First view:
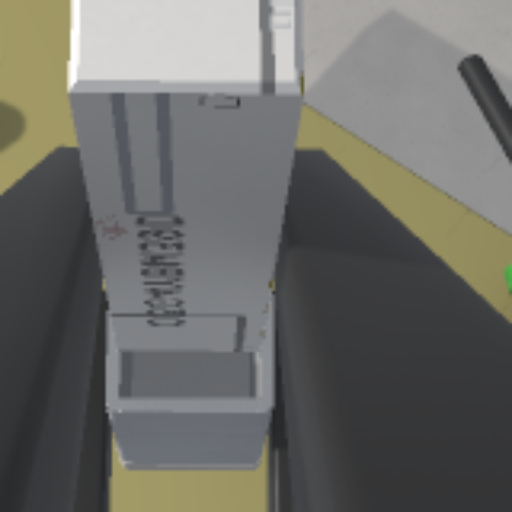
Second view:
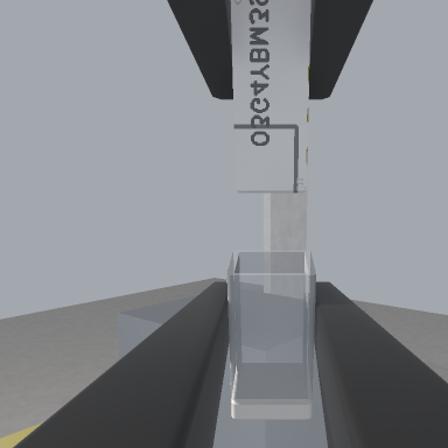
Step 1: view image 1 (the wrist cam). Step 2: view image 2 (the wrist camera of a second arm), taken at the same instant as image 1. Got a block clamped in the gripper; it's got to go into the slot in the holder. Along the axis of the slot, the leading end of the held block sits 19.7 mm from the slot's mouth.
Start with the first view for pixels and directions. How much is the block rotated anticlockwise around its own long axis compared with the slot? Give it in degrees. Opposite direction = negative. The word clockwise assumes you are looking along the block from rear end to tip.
0.0

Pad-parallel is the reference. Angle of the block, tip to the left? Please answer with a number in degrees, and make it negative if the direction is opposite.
0.0
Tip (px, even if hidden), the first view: (189, 284)
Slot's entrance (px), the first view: (190, 329)
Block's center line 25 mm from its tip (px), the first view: (189, 210)
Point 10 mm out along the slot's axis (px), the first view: (190, 307)
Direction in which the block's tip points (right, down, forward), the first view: [0.00, 0.41, 0.91]
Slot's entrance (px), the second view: (271, 261)
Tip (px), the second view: (271, 187)
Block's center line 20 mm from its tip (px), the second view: (271, 103)
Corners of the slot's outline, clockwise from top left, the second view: (239, 252), (304, 252), (308, 273), (234, 273)
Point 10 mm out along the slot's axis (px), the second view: (271, 225)
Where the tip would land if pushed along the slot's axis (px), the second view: (271, 261)
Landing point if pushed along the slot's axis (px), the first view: (190, 329)
